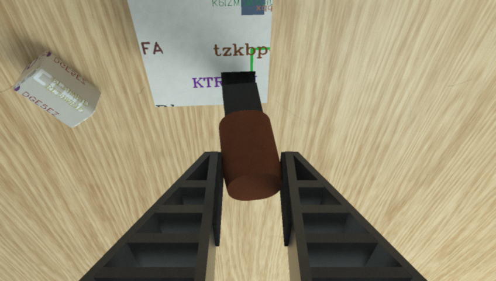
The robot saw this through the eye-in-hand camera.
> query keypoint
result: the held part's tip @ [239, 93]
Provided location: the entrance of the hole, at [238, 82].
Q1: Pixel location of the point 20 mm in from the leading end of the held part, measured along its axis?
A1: [245, 131]

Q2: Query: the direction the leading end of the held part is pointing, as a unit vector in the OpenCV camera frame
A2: [-0.12, -0.74, 0.66]

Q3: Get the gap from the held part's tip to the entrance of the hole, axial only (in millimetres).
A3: 7 mm

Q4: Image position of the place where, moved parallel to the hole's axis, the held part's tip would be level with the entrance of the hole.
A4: [238, 82]

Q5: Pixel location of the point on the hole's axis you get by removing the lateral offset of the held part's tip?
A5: [239, 93]

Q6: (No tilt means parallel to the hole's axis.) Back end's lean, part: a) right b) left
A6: a

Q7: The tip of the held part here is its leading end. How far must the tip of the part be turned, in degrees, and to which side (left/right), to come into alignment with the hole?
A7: 4 degrees, right

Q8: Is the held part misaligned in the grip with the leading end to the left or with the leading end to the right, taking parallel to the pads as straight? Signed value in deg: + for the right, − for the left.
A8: -7
